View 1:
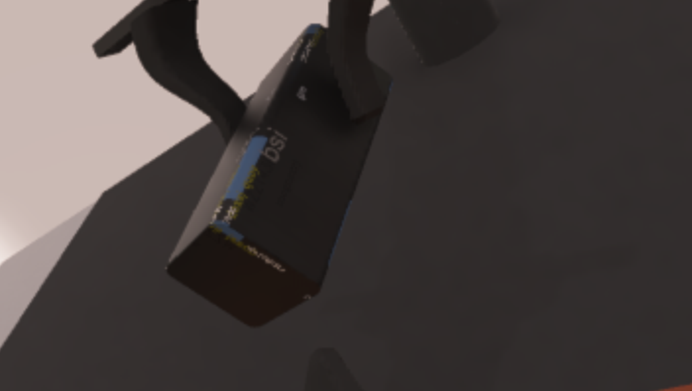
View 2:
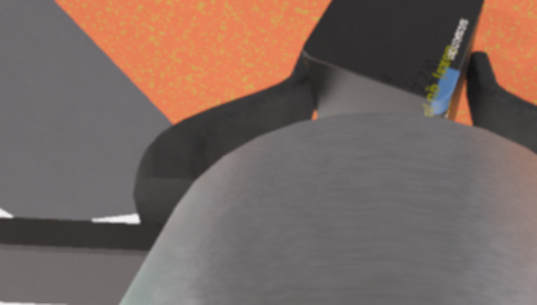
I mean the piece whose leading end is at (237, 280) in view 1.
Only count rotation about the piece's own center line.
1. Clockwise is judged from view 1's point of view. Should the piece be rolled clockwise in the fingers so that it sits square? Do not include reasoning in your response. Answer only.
Yes
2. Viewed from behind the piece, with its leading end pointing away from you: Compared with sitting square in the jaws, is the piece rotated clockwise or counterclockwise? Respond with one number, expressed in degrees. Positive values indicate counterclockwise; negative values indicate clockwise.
-19
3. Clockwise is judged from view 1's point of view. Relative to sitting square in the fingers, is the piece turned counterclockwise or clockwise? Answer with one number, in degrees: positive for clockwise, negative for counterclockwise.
-19
